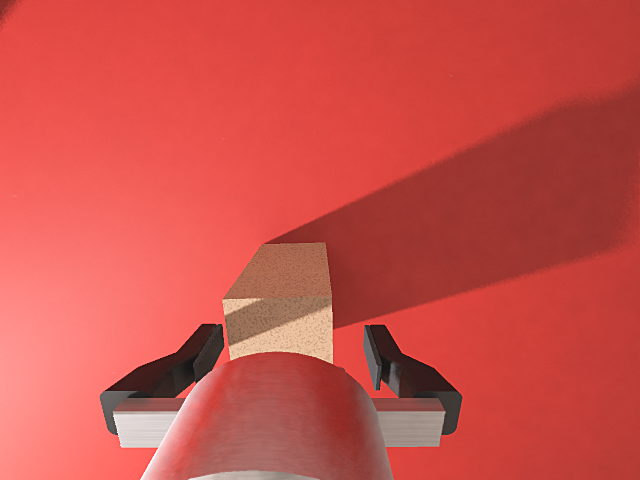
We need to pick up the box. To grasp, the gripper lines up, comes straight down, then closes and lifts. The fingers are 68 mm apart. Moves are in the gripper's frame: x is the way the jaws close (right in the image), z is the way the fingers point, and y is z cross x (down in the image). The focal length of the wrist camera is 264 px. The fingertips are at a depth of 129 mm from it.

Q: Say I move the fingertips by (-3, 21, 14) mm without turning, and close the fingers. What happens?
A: It's held firmly, and lifts cleanly.
